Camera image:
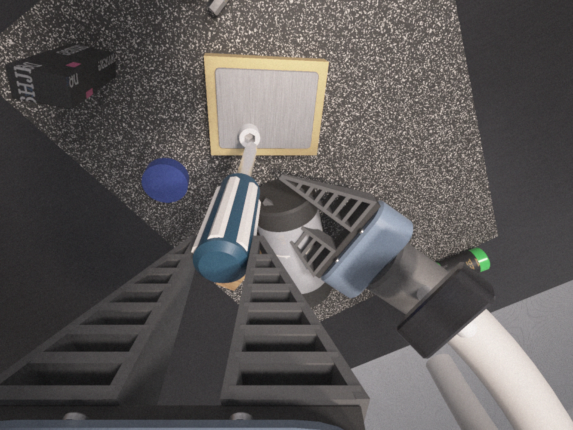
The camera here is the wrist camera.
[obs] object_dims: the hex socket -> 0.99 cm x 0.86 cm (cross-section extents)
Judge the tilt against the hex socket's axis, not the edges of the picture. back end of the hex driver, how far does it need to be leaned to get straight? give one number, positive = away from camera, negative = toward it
+3°
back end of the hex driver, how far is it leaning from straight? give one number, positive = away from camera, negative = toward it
-3°
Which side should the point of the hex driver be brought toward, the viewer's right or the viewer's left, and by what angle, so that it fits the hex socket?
The viewer's left, 8°
